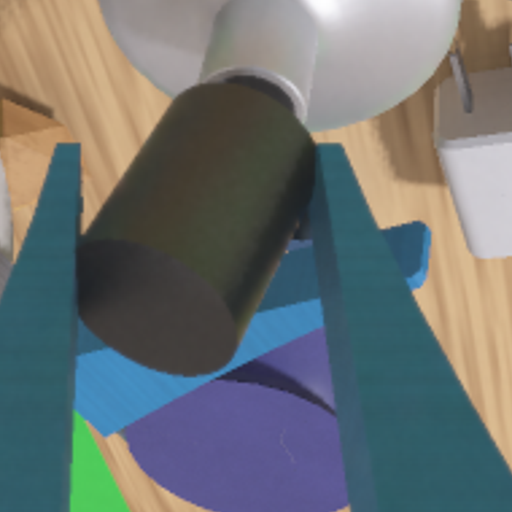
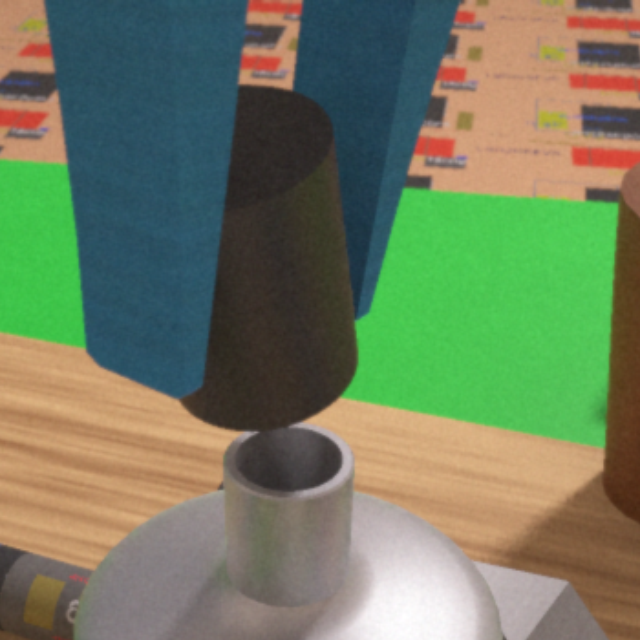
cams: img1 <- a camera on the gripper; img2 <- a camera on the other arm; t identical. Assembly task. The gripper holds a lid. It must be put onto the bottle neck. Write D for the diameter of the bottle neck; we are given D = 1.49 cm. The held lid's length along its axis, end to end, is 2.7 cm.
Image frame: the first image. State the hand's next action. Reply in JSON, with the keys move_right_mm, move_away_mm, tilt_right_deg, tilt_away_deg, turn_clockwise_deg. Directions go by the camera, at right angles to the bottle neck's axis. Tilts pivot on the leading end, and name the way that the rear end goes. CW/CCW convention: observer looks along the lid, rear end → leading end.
{"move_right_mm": 0.0, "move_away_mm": 3.6, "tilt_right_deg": 13, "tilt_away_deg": -1, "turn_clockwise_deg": 0}
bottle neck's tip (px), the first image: x=249, y=110
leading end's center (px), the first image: x=241, y=148
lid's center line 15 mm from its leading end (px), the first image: x=193, y=231
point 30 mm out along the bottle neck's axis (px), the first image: x=212, y=287
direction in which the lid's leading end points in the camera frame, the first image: [0.42, -0.59, 0.68]
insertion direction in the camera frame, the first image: [0.21, -0.65, 0.73]
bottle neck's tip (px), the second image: x=288, y=458
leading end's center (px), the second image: x=264, y=365
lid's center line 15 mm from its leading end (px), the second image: x=242, y=254
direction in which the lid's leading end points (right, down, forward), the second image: [0.15, 0.65, 0.74]
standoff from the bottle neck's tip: 10.8 mm
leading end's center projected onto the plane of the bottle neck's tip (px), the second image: x=264, y=445
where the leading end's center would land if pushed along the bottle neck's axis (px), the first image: x=253, y=90
